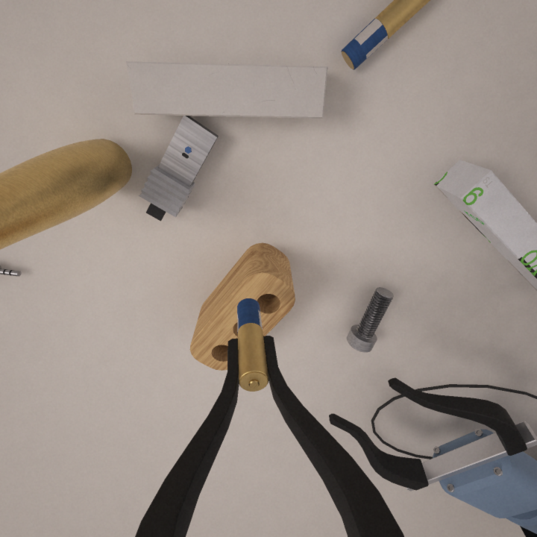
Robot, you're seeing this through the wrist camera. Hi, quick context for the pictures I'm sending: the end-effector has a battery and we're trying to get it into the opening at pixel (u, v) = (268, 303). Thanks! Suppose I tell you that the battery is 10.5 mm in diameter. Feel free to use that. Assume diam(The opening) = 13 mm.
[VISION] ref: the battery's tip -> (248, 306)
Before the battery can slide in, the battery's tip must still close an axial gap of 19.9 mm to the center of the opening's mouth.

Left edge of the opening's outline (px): (256, 303)
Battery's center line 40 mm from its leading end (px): (253, 373)
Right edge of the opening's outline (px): (280, 304)
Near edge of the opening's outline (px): (268, 293)
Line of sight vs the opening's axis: 34.3°
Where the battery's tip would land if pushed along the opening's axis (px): (249, 284)
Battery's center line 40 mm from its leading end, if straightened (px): (244, 371)

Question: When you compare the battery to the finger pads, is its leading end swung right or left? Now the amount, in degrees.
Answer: 0.0°

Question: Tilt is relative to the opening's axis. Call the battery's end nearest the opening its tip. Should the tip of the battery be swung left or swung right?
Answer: It should be swung right.

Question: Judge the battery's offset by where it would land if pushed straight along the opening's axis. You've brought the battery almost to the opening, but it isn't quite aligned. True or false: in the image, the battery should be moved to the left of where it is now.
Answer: False

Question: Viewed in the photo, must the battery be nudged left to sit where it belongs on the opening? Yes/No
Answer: No

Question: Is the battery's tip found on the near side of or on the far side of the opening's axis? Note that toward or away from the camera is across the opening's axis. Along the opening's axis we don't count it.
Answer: Near side

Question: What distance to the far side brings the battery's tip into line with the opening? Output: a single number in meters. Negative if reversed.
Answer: +0.012
